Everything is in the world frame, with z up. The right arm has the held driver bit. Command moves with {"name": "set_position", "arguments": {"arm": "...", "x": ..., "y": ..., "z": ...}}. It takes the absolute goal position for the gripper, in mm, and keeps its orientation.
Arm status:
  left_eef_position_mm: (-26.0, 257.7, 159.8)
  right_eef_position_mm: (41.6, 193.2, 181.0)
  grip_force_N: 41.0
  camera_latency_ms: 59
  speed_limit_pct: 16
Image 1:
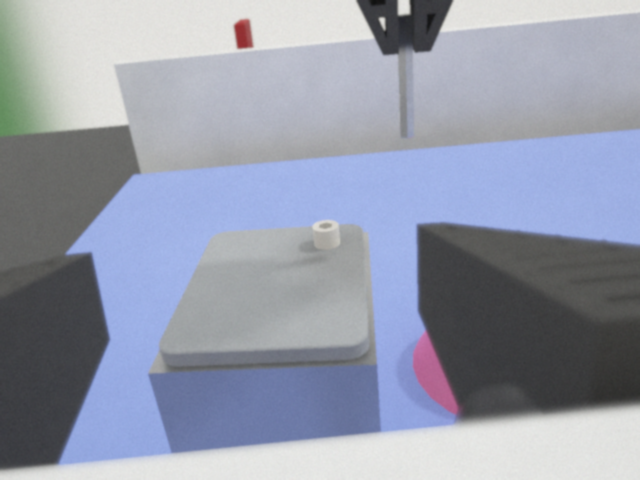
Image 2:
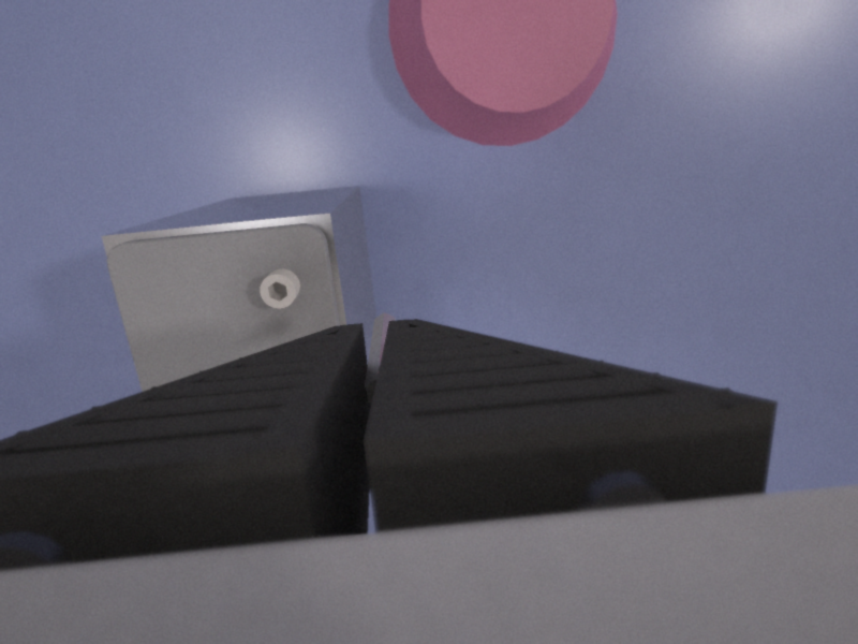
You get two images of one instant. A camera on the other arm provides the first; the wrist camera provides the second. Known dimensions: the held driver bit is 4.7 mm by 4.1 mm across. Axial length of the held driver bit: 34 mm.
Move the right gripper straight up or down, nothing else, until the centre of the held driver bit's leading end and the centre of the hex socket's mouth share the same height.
{"name": "set_position", "arguments": {"arm": "right", "x": 41.6, "y": 193.2, "z": 151.8}}
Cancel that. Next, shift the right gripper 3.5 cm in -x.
{"name": "set_position", "arguments": {"arm": "right", "x": 6.6, "y": 193.2, "z": 181.0}}
